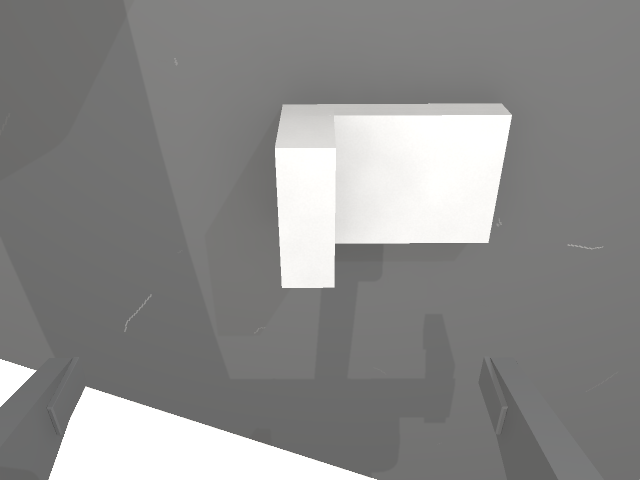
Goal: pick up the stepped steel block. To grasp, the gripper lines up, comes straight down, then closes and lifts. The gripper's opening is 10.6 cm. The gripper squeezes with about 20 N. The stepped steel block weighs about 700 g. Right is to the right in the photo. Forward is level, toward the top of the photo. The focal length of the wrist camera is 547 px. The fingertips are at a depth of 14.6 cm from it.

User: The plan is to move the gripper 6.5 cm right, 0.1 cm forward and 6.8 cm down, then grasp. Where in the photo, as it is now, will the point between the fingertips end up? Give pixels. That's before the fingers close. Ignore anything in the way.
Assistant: (467, 233)

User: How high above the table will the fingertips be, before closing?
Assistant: 2.8 cm

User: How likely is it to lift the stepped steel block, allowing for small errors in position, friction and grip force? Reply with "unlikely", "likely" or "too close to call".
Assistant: unlikely

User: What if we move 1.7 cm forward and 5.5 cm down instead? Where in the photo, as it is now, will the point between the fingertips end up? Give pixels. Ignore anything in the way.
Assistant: (289, 215)

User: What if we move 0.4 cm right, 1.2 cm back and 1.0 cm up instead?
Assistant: (296, 429)

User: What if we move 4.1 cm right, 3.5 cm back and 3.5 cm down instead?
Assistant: (408, 371)

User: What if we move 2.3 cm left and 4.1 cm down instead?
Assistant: (220, 280)

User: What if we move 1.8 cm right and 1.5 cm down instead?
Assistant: (348, 331)

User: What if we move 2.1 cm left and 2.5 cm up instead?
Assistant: (183, 450)

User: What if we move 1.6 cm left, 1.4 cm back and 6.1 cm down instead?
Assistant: (251, 279)
